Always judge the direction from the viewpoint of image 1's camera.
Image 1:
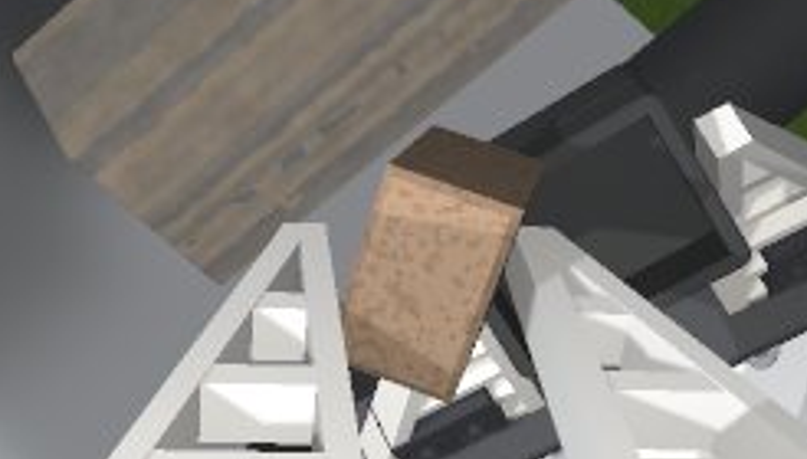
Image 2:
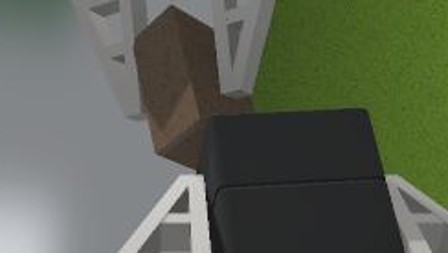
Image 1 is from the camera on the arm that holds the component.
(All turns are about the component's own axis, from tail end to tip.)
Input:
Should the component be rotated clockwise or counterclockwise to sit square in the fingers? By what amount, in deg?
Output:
counterclockwise, 15.8°
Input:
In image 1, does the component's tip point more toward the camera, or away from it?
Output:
away
